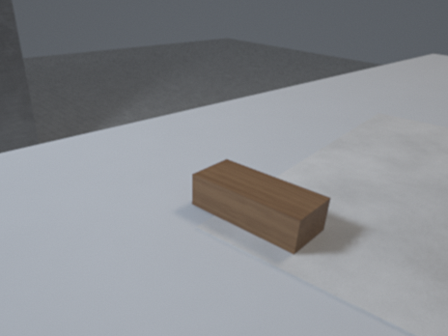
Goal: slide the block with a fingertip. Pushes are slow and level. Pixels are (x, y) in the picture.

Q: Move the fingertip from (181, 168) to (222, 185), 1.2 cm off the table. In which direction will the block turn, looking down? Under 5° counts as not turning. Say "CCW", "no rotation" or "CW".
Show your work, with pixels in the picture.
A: In the picture, it goes mostly right.
The center of mass is at (256, 201).
The push's line passes through the center of mass.
Pushing right, through the center of mass, slides it with almost no turn.
Answer: no rotation
